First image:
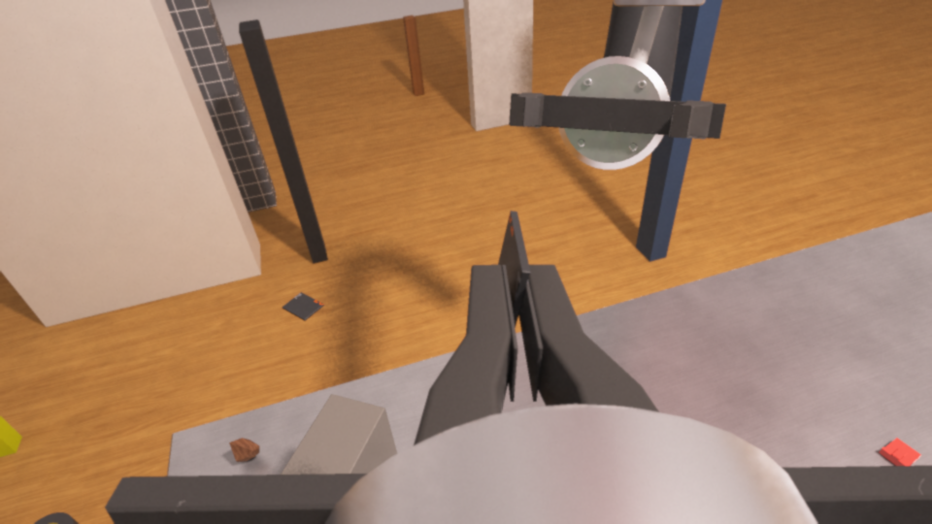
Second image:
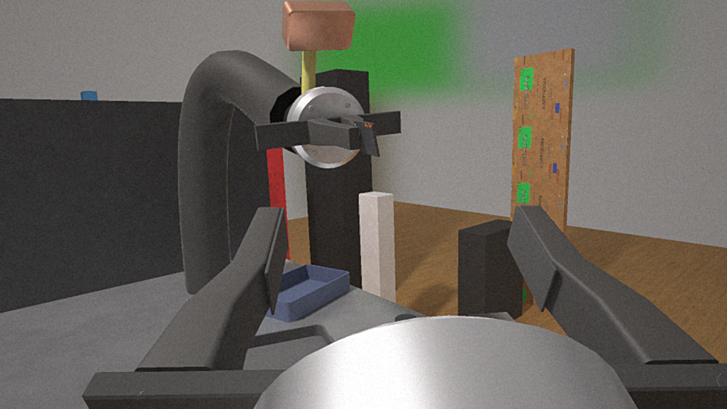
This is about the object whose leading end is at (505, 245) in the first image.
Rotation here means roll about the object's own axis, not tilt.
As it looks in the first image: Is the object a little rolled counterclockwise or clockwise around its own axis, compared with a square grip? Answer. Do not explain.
Clockwise
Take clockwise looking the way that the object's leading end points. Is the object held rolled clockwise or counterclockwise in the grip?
Clockwise
